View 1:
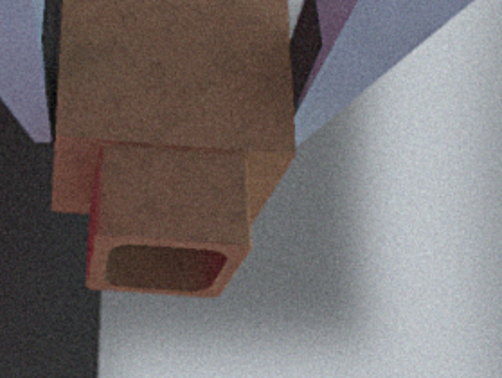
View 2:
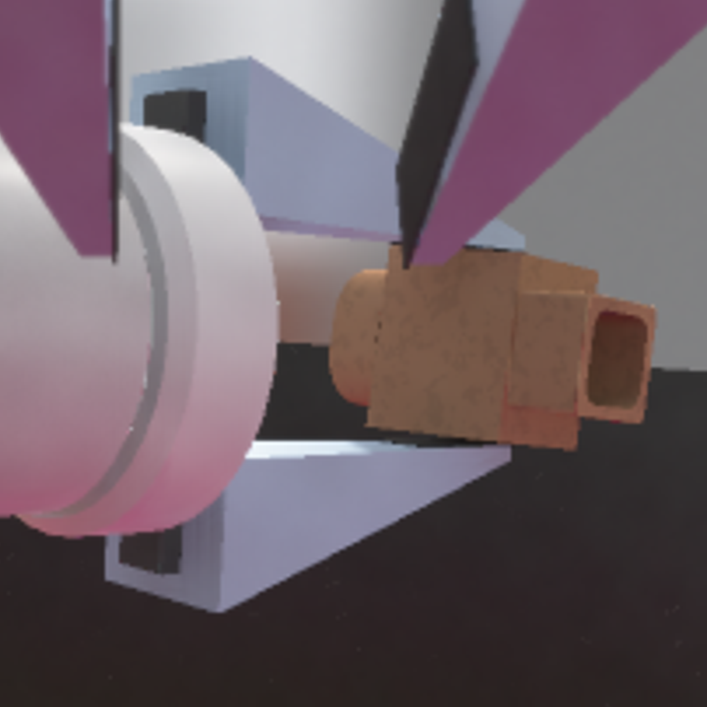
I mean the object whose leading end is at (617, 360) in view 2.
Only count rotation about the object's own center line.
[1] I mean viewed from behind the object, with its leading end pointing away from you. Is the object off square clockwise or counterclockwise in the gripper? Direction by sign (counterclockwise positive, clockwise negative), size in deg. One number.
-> +4
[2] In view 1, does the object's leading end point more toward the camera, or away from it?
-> toward
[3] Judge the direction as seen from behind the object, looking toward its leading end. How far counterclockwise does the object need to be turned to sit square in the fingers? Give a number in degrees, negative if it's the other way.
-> -4
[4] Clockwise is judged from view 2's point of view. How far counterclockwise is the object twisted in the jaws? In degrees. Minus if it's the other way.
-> -4
